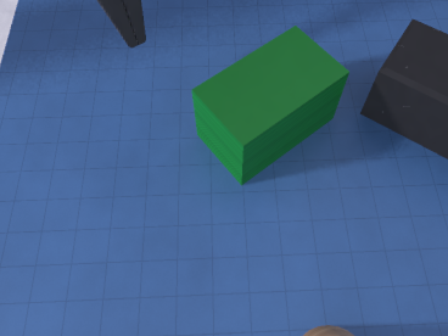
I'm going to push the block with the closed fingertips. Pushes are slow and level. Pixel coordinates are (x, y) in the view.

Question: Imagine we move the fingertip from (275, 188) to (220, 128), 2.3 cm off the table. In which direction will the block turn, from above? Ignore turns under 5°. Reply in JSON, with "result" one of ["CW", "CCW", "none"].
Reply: {"result": "CW"}
